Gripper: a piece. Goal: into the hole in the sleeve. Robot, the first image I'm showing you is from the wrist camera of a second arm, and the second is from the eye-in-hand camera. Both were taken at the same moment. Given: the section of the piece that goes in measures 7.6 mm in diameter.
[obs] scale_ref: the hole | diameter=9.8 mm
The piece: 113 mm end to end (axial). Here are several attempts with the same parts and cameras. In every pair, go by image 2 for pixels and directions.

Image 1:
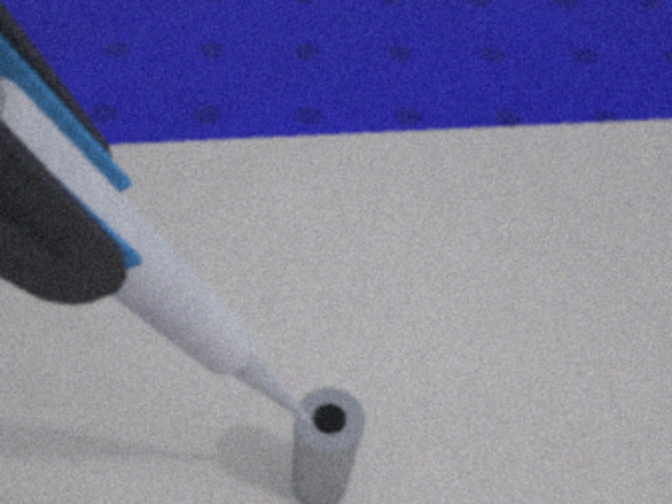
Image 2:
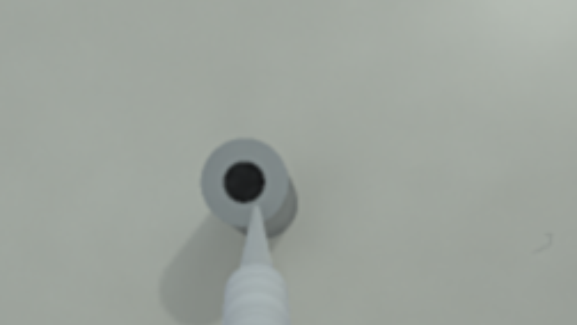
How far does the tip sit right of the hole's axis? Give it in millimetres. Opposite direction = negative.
3.5
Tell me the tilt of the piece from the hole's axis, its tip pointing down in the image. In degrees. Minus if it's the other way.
-21
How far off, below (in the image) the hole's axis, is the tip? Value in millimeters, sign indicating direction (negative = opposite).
6.8
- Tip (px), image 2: (256, 208)
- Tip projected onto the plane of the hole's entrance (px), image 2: (259, 211)
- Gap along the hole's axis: 7.8 mm

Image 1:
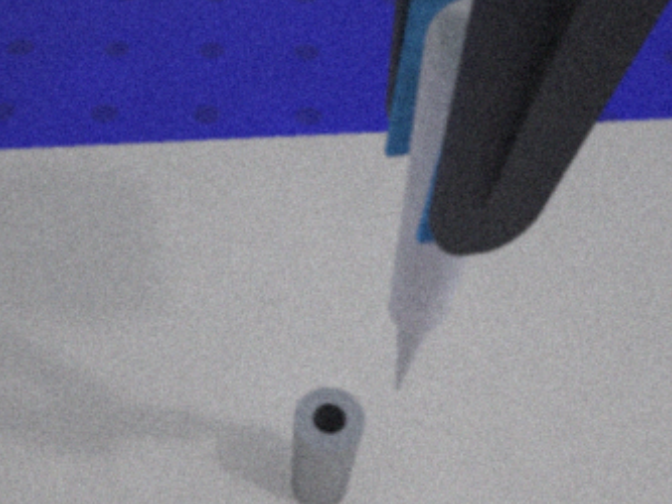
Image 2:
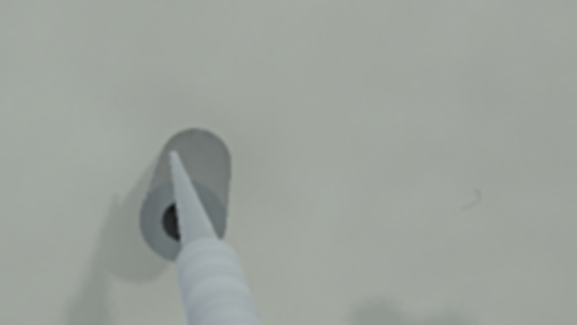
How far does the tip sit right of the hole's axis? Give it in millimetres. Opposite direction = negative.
-5.9
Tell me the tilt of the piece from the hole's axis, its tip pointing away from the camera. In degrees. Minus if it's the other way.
-5
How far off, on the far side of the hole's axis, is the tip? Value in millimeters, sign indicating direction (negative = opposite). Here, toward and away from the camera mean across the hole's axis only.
-17.5
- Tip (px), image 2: (173, 154)
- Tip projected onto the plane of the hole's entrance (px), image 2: (176, 143)
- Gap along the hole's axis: 10.3 mm

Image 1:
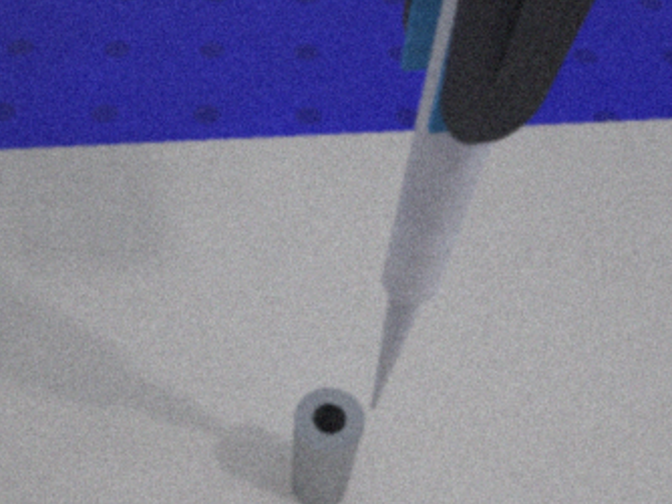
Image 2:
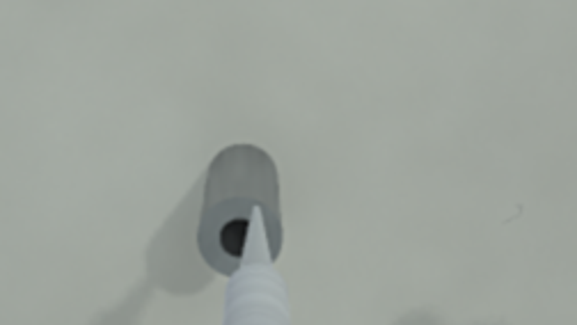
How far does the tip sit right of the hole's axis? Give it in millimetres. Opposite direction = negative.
3.6
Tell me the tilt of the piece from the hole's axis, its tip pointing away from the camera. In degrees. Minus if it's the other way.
0
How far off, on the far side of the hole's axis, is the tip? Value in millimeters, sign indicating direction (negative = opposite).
-10.5
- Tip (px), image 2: (256, 208)
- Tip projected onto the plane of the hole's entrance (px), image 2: (256, 195)
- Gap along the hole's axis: 10.9 mm

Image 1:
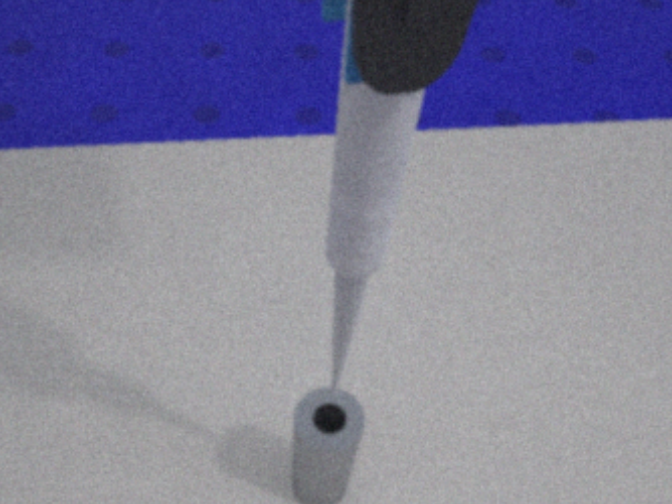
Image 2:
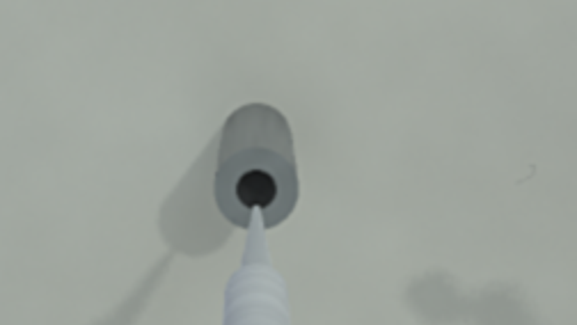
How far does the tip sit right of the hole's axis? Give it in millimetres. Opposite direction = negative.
0.0
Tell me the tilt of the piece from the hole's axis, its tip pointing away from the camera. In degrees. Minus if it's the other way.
0
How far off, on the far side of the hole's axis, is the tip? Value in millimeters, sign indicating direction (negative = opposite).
0.0
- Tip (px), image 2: (256, 208)
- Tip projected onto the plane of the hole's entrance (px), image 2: (256, 189)
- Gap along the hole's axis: 16.1 mm
